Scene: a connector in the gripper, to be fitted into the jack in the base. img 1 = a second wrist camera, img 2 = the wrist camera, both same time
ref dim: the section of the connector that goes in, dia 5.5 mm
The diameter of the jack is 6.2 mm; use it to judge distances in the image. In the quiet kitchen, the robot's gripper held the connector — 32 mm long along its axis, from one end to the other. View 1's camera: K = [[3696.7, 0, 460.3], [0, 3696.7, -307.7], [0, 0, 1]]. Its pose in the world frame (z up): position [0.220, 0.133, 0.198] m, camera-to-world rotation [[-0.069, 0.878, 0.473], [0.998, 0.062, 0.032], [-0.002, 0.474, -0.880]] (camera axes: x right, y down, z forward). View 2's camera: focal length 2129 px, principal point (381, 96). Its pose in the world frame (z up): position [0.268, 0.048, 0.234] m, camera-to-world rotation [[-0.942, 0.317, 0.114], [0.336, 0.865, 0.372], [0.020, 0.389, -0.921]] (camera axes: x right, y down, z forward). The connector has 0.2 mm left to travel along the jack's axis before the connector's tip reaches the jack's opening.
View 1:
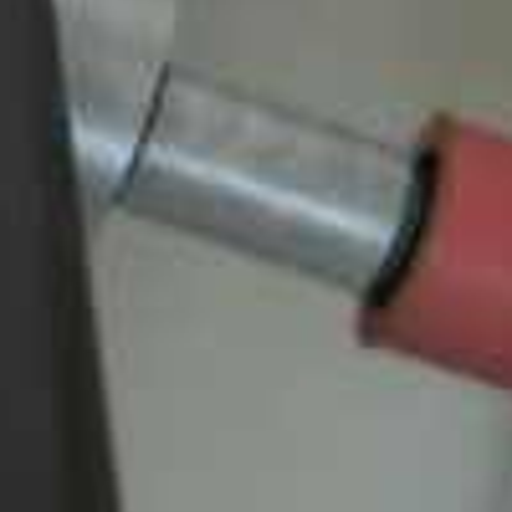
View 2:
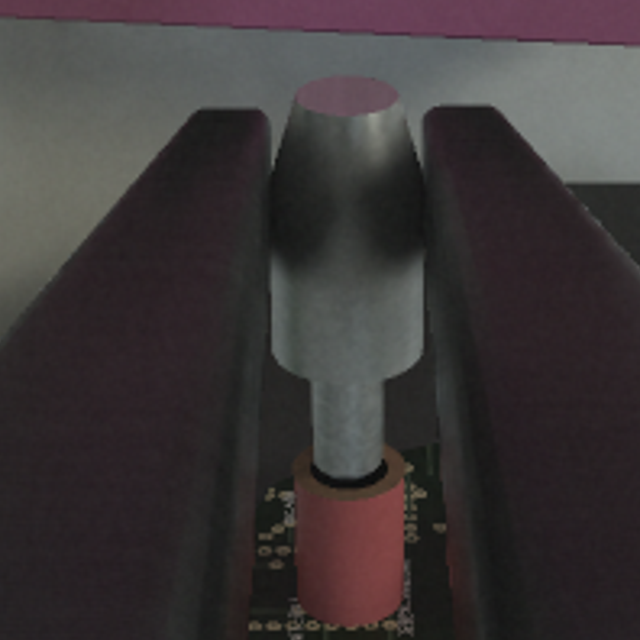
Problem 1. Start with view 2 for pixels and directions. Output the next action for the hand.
It's lined up and straight, so slide it straight in.

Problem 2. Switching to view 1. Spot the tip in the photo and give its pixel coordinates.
(401, 229)

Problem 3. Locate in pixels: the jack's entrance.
(406, 229)

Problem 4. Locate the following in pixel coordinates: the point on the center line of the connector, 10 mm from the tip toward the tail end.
(142, 136)

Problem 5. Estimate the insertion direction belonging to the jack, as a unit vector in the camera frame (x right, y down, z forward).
[0.92, 0.35, 0.19]

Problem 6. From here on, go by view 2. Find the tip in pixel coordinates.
(347, 466)

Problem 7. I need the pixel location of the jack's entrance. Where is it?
(348, 468)

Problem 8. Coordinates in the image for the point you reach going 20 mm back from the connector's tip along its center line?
(347, 242)

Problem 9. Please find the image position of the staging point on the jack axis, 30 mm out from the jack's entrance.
(345, 123)

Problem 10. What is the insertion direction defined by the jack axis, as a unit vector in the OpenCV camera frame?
[0.00, 0.92, 0.39]

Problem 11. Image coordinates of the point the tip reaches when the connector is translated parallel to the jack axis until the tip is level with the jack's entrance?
(347, 468)

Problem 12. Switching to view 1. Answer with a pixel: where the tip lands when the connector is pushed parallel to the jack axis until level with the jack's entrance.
(405, 231)
